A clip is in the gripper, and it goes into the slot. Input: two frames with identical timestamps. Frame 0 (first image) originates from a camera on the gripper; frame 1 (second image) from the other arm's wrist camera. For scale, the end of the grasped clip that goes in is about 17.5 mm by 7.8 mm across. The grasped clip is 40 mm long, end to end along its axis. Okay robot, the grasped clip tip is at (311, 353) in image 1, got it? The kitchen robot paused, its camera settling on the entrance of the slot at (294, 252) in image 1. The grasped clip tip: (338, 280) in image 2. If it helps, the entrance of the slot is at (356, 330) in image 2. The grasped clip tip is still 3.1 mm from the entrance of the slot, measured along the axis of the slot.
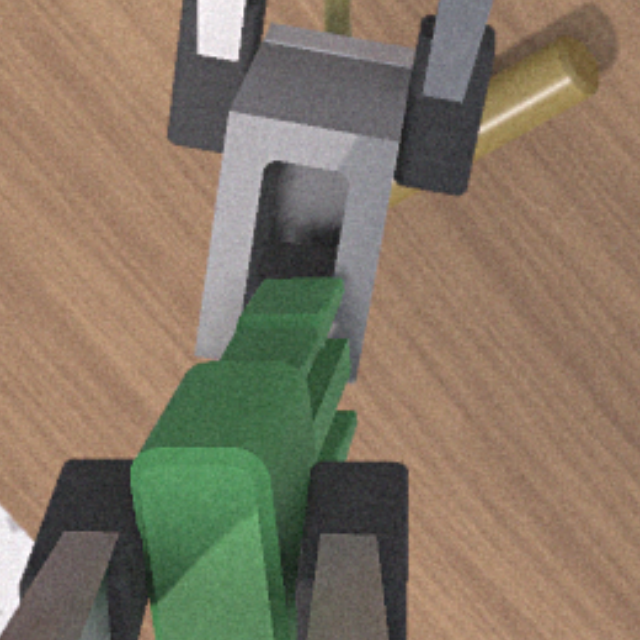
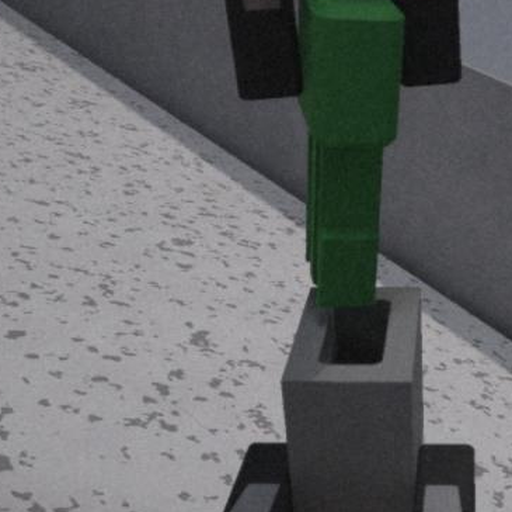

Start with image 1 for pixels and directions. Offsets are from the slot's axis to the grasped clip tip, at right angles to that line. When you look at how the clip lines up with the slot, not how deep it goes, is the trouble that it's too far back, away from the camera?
Yes

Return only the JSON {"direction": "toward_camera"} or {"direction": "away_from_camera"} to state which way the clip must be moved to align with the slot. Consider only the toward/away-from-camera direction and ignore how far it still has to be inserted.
{"direction": "toward_camera"}

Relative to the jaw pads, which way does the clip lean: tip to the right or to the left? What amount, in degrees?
7° right

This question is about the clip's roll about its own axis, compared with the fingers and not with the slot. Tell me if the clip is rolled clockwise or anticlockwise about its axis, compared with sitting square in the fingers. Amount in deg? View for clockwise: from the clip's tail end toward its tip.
5° anticlockwise

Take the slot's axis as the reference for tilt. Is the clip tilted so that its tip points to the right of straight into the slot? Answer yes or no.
yes

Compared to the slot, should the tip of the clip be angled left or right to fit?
Left.

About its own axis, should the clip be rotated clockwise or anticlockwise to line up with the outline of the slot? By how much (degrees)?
15° clockwise

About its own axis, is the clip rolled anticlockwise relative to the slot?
Yes

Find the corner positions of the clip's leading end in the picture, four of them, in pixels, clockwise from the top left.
(262, 279), (342, 277), (358, 425), (280, 426)

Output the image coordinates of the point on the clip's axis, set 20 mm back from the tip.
(266, 453)

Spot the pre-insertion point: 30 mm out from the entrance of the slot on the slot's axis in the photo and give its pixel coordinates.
(252, 396)

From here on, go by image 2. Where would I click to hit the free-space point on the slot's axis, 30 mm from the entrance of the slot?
(344, 114)

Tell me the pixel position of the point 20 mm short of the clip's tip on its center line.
(343, 145)

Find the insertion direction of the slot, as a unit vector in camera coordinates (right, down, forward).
[0.00, 0.88, 0.47]

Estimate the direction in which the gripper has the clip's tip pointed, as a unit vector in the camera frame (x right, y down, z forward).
[-0.09, 0.88, 0.46]

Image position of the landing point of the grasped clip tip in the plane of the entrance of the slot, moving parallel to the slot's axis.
(339, 299)

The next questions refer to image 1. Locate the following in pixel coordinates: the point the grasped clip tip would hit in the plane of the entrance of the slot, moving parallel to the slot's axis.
(314, 339)
